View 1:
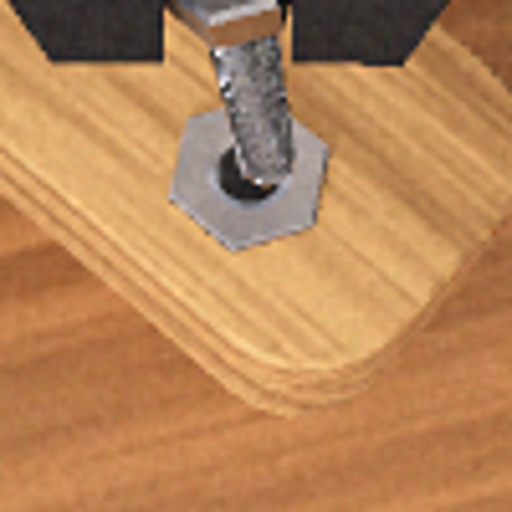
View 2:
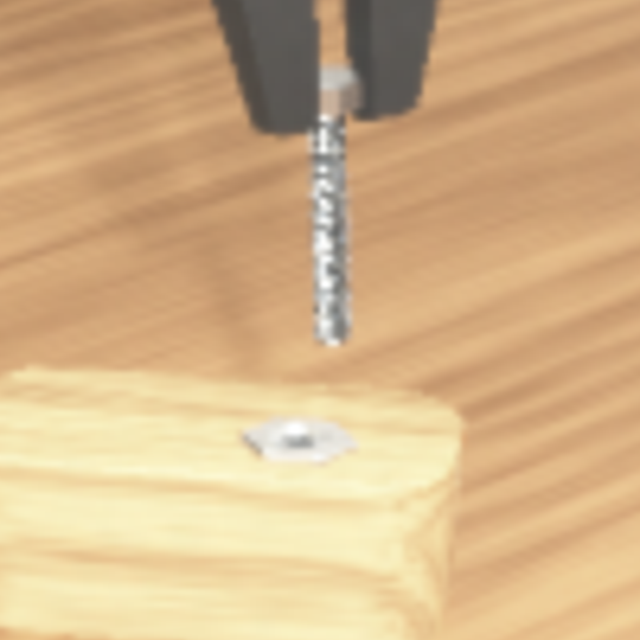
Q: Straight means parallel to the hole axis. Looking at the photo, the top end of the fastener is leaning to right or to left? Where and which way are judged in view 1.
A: left

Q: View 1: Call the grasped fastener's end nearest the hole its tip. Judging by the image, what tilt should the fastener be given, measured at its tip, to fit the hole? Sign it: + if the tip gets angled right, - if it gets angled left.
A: -5.6°

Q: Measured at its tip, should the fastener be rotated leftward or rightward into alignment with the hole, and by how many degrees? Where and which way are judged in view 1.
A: Leftward, 5.6°

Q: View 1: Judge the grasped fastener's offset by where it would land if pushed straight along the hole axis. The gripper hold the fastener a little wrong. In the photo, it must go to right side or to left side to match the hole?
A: Left side

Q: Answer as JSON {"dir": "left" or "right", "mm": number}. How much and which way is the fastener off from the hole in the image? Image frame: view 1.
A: {"dir": "right", "mm": 1.6}

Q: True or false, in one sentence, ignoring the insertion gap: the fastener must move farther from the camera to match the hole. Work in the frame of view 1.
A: True, it must move farther from the camera.

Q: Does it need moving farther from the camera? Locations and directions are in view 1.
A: Yes.
